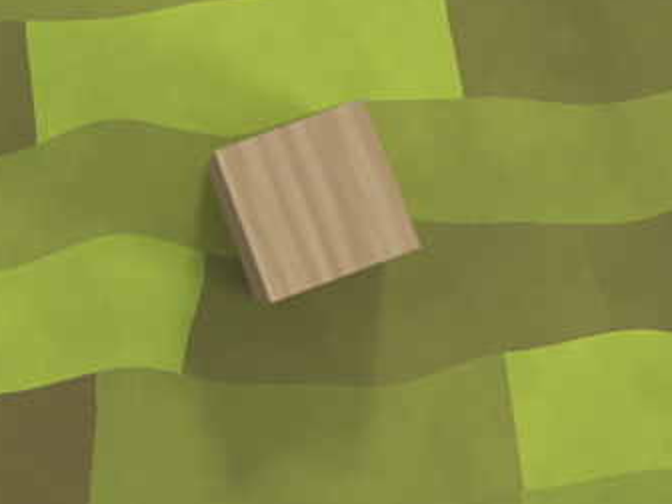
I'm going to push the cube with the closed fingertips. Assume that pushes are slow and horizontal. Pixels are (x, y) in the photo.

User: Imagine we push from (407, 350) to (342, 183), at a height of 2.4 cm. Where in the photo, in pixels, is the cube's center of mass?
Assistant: (305, 203)

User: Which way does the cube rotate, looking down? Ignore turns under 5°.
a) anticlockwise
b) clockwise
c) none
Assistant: a
